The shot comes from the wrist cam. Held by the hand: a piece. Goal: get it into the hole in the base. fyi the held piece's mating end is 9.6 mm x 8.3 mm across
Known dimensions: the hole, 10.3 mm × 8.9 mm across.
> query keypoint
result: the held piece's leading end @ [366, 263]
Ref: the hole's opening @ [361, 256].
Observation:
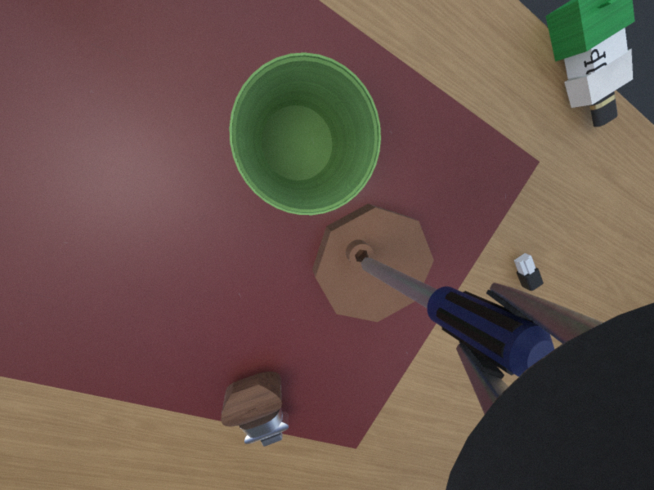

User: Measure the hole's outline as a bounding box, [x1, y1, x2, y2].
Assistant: [354, 249, 368, 262]
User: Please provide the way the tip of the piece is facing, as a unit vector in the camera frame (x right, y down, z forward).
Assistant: [-0.29, -0.16, 0.94]
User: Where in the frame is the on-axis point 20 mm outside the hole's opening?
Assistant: [371, 266]
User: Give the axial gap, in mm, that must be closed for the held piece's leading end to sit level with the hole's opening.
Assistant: 7 mm
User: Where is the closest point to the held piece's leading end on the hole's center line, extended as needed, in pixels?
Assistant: [364, 259]
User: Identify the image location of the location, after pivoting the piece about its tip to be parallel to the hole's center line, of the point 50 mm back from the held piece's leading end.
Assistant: [398, 299]
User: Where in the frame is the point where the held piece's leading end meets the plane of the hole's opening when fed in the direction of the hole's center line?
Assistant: [363, 260]
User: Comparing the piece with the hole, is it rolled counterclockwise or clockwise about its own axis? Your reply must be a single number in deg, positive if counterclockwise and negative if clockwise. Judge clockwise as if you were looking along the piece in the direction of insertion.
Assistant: -2
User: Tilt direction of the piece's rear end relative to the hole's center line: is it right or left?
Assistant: right
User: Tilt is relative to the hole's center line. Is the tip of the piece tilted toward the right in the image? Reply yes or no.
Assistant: no
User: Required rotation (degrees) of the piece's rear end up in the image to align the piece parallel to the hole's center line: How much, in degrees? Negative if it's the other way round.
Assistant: -8
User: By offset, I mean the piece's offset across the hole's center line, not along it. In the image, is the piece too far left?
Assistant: No
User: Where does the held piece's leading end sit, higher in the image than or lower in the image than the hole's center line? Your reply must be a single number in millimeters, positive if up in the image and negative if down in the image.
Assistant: -3
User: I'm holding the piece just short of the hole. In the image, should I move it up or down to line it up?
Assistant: up
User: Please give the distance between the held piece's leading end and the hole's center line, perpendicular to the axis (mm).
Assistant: 3 mm
